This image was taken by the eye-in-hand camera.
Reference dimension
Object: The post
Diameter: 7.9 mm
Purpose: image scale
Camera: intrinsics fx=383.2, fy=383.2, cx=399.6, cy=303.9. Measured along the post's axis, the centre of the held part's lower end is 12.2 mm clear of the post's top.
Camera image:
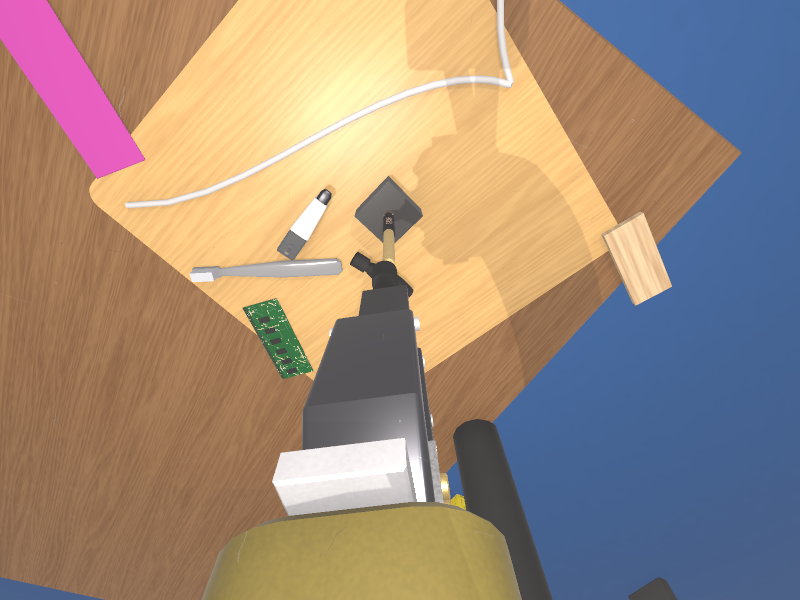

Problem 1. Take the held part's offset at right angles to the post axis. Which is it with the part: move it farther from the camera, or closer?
Move it farther from the camera, 1.0 mm.

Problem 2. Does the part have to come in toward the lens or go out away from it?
out

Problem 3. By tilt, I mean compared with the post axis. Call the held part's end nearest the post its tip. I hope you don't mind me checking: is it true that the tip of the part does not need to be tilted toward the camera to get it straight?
Yes

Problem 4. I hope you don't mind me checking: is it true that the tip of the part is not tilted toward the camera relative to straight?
No
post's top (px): (388, 265)
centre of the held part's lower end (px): (384, 271)
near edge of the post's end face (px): (388, 260)
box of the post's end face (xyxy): [383, 260, 393, 269]
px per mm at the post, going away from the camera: 1.5
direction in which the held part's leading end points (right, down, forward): [-0.06, -0.54, 0.84]
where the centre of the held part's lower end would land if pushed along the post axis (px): (384, 263)
